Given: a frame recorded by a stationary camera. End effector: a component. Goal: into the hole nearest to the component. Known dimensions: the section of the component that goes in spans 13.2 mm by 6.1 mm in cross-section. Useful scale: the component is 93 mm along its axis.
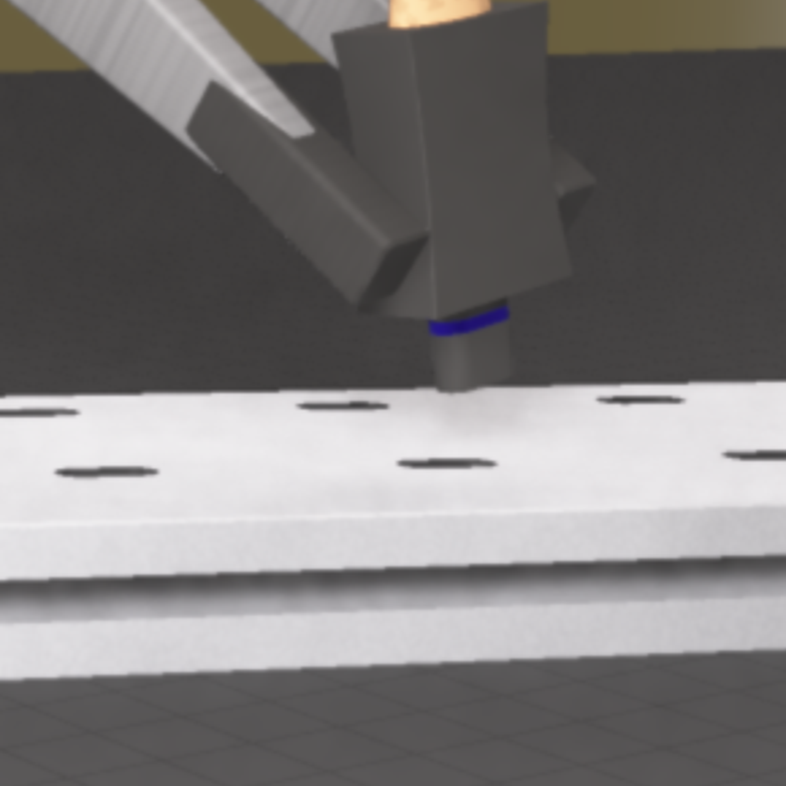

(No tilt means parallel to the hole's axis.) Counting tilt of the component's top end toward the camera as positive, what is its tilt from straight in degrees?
3.4°
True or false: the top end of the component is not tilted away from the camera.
True
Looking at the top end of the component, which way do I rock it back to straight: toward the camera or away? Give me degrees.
Away from the camera, 3.4°
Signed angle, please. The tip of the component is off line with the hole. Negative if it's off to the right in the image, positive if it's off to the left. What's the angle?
-7.2°
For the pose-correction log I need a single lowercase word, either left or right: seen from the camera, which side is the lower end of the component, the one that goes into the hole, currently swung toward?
right
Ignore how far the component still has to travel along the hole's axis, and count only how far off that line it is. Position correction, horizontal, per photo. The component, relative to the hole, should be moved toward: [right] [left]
Left
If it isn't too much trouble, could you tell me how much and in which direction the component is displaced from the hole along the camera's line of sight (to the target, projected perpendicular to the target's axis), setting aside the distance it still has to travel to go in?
5.6 mm away from the camera
